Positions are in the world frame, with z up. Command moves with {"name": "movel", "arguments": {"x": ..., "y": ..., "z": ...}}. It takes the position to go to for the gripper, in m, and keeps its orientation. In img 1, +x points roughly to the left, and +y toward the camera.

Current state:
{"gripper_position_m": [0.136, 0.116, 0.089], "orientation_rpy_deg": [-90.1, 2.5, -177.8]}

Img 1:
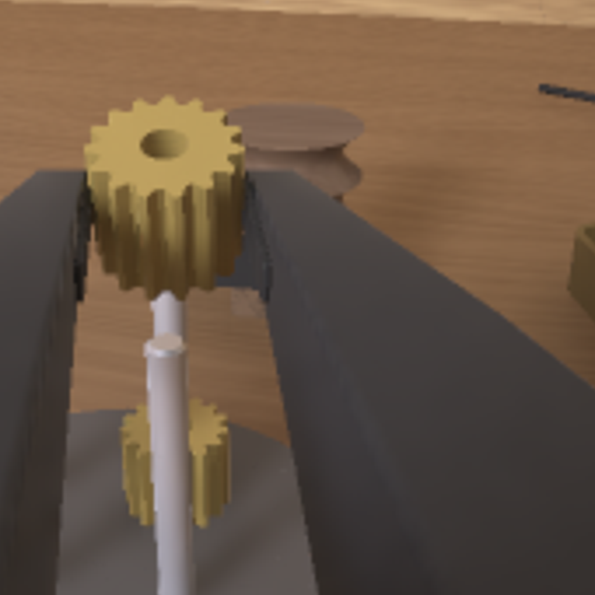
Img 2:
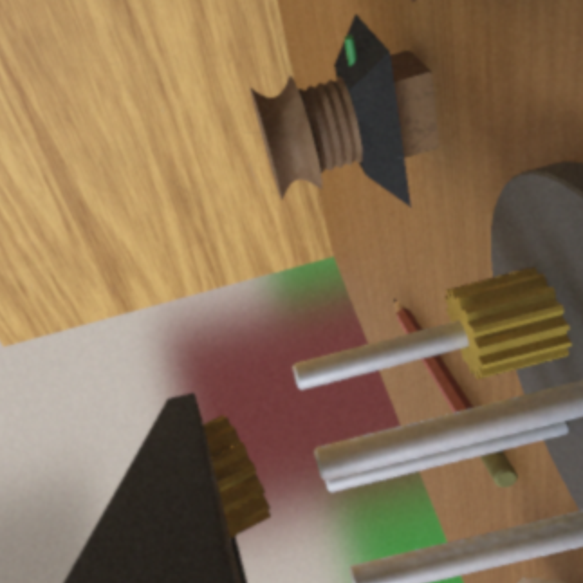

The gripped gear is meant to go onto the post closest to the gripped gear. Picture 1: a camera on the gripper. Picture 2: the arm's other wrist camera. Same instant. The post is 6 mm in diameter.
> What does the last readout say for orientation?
[-90.1, 2.5, -177.8]
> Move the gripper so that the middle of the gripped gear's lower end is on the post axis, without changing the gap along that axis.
{"name": "movel", "arguments": {"x": 0.137, "y": 0.120, "z": 0.089}}
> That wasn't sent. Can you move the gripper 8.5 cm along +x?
{"name": "movel", "arguments": {"x": 0.221, "y": 0.116, "z": 0.089}}
